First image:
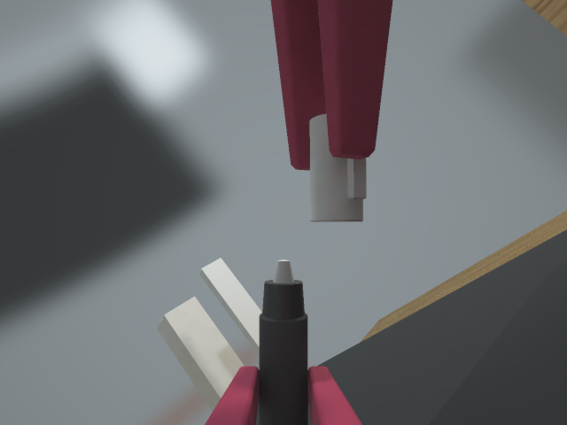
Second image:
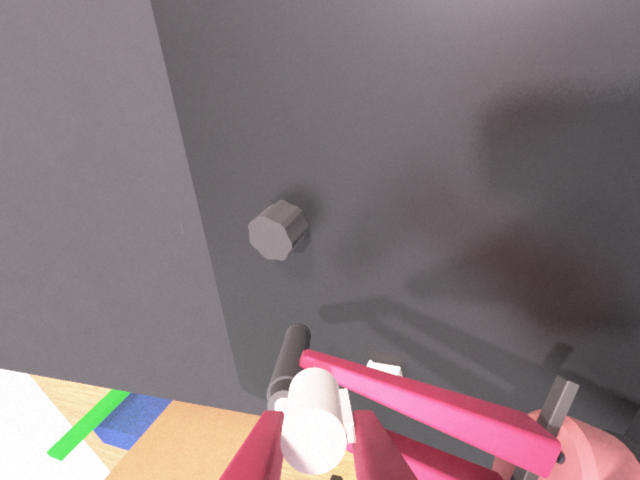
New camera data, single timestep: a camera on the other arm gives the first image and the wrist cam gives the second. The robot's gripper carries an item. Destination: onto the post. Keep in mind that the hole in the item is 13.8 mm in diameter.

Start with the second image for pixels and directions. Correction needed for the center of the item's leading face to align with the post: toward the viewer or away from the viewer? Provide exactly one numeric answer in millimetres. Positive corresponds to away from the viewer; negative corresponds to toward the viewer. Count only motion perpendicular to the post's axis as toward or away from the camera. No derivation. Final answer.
13.6
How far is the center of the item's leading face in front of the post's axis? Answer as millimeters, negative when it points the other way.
13.6
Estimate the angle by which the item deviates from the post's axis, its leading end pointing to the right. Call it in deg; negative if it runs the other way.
0
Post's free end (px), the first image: (283, 260)
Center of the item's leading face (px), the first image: (336, 221)
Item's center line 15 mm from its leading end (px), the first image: (336, 171)
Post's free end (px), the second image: (282, 415)
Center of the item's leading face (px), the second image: (314, 392)
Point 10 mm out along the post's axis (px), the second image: (279, 428)
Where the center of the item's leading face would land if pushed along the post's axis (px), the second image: (314, 378)
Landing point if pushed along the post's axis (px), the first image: (336, 262)
